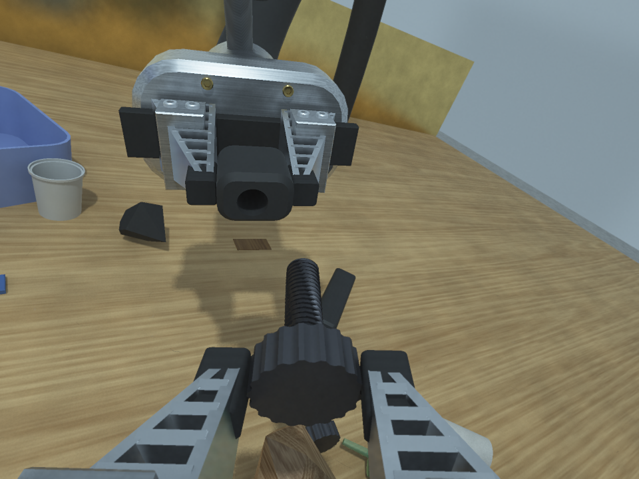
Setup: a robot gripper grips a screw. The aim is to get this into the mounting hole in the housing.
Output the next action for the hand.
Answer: Tilt the screw's tail end 8° to the right and 4° further from the camera, pivoting on its leading end. Move the screw 11.5 mm to the left and 10.5 mm nearer to the camera. Then slide it straight in.

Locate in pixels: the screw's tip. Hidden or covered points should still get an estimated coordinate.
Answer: [302, 270]

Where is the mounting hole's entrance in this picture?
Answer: [252, 202]

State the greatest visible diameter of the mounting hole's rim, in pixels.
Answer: 31 px

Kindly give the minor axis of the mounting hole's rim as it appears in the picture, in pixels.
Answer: 26 px

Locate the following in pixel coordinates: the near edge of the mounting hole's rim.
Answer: [249, 189]

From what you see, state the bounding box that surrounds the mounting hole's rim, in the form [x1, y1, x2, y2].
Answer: [236, 189, 268, 215]

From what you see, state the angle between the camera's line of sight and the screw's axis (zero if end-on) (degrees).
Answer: 40°

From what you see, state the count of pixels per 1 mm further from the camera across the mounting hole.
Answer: 2.6

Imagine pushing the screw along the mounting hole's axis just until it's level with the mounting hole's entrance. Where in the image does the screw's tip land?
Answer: [290, 222]
